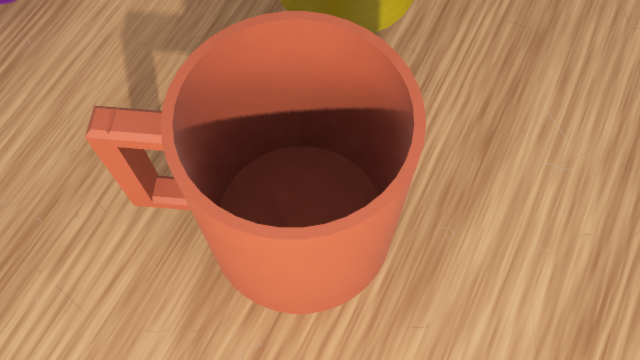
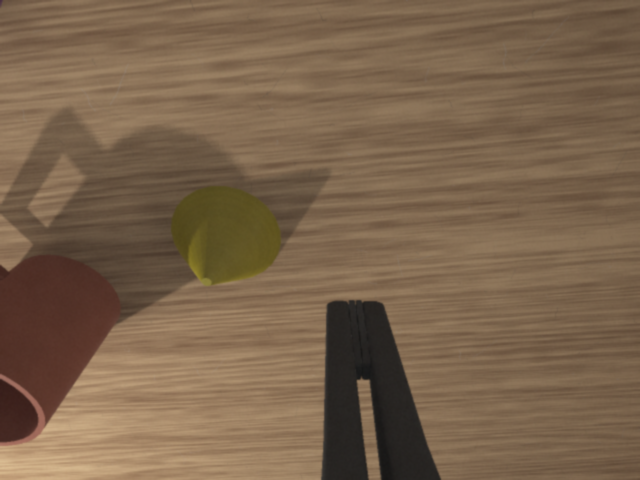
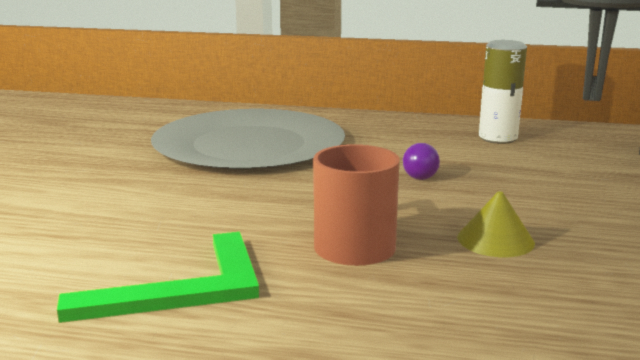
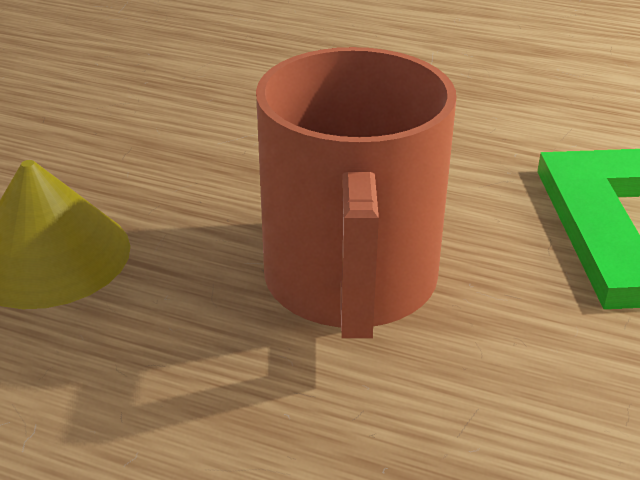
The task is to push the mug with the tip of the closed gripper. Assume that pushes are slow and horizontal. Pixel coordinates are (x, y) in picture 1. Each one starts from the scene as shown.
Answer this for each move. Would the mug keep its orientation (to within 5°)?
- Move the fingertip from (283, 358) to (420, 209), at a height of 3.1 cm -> No.
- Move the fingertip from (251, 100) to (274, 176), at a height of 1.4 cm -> Yes.
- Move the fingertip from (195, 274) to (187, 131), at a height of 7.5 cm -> No.
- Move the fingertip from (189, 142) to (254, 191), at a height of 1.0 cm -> Yes.
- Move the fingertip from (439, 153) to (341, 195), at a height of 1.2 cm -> Yes.
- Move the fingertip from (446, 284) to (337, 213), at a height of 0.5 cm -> No.
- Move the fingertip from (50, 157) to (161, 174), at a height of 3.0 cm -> Yes.
